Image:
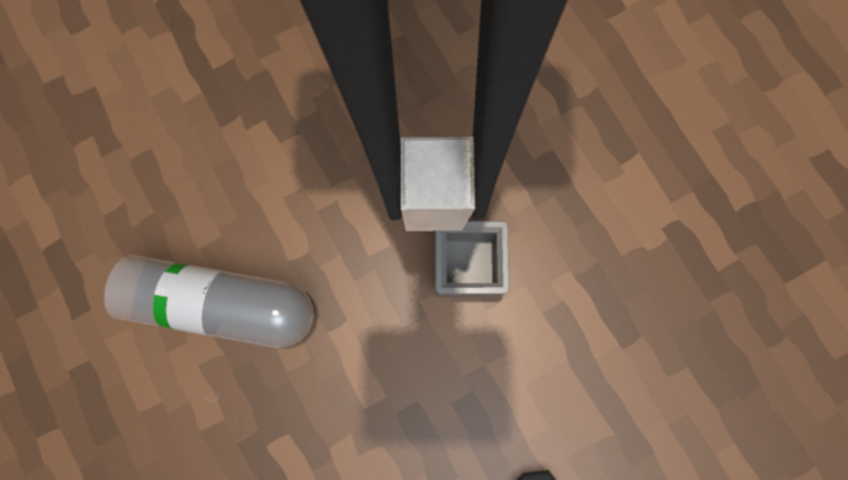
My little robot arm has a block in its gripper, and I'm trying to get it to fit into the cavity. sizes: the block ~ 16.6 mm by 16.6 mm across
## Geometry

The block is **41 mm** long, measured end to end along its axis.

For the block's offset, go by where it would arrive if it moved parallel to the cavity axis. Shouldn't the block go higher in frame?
No
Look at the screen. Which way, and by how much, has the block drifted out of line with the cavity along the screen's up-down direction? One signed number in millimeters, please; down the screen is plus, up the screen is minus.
-13 mm
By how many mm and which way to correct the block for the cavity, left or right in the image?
13 mm right
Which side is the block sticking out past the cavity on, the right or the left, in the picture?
left
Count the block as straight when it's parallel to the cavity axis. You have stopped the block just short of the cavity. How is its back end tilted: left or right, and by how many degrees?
Right, 1.8°
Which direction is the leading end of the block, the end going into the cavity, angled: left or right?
left
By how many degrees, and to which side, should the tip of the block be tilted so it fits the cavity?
1.8° to the right
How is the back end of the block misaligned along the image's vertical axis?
Tilted down
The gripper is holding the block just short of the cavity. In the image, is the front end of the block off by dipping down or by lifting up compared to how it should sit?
up
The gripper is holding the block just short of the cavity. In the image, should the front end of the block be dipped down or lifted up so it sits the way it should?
down
